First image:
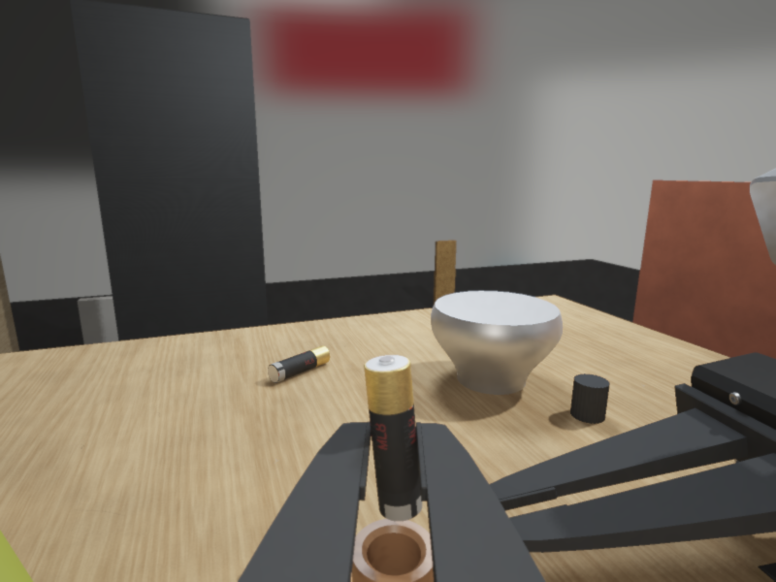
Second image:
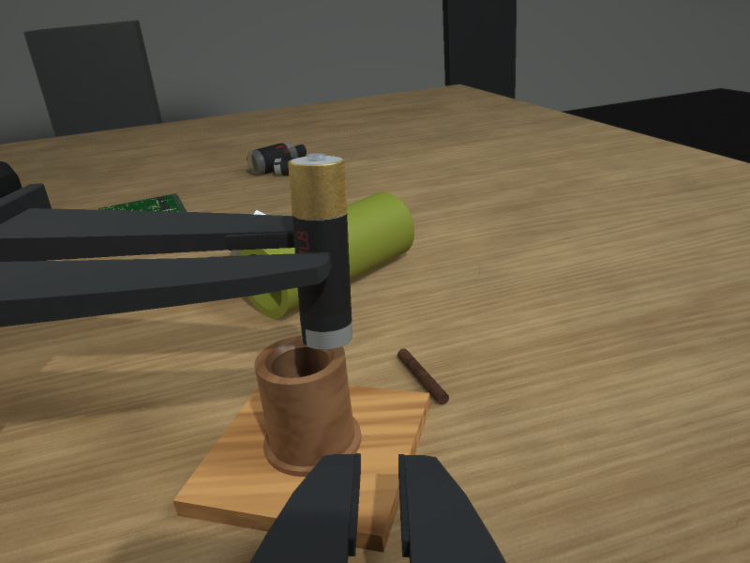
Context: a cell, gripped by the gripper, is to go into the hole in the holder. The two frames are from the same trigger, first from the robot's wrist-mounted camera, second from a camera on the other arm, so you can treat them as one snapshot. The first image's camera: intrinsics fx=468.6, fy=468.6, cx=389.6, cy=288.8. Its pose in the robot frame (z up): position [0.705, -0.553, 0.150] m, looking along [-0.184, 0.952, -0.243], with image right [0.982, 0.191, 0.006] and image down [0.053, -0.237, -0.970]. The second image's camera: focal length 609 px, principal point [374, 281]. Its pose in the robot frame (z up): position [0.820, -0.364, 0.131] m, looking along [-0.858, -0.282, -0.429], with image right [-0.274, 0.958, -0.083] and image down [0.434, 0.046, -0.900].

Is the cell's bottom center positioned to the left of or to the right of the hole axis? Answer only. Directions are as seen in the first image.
right

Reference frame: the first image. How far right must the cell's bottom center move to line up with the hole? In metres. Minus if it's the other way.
-0.0020

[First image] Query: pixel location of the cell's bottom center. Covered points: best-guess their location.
[400, 507]

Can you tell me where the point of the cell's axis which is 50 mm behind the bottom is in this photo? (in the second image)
[316, 159]

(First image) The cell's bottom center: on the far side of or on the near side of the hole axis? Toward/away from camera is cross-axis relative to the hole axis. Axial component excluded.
far side

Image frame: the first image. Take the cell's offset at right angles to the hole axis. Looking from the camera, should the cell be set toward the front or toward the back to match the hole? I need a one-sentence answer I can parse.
It should be set toward the front.

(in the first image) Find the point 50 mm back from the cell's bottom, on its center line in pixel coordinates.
[387, 362]

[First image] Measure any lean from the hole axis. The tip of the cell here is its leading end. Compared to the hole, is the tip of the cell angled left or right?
Right.

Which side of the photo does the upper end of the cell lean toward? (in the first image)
The left.

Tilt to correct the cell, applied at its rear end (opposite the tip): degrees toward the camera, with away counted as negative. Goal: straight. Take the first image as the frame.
3°

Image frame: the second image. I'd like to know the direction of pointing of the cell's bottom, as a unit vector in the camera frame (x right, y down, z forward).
[0.03, 0.94, 0.35]

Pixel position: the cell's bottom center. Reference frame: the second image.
[327, 339]

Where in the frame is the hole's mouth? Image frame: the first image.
[394, 548]

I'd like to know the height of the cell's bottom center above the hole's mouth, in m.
0.0074 m

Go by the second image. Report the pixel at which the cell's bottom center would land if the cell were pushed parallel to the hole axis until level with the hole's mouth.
[330, 361]

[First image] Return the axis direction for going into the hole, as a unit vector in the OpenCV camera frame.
[-0.01, 0.97, 0.24]

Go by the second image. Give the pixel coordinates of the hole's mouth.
[299, 357]

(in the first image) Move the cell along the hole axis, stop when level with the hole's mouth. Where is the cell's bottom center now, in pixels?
[400, 526]

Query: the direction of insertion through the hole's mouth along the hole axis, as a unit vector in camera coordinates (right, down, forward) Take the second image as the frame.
[0.08, 0.90, 0.43]

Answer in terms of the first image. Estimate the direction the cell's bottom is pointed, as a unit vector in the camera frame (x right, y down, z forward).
[0.09, 0.98, 0.20]

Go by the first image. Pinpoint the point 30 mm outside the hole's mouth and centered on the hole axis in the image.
[394, 463]
